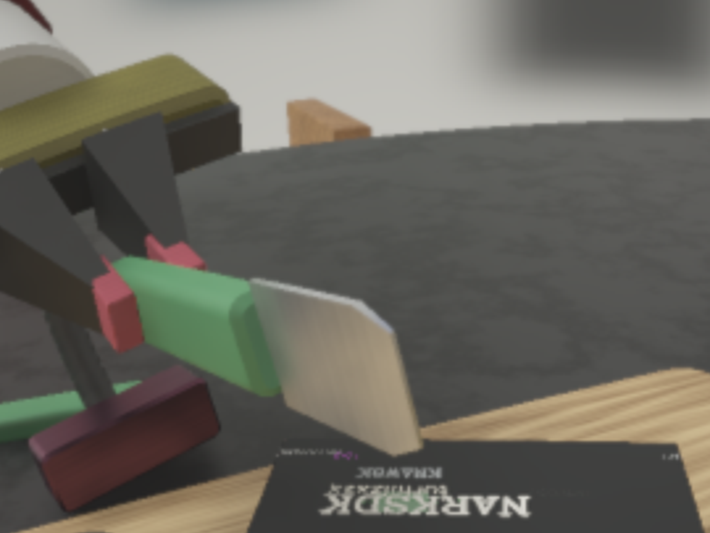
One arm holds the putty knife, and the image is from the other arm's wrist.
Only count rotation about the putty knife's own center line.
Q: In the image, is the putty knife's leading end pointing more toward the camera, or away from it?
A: Toward
